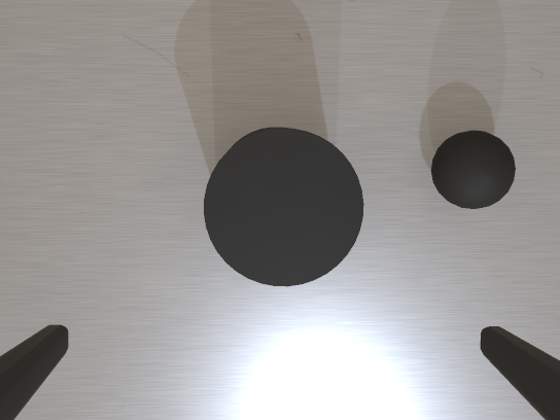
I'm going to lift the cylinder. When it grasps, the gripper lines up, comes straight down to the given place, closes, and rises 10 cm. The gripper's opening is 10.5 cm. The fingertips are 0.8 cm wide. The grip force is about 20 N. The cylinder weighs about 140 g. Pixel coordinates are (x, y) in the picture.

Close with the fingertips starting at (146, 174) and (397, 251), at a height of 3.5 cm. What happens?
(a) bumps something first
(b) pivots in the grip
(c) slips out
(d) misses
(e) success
e
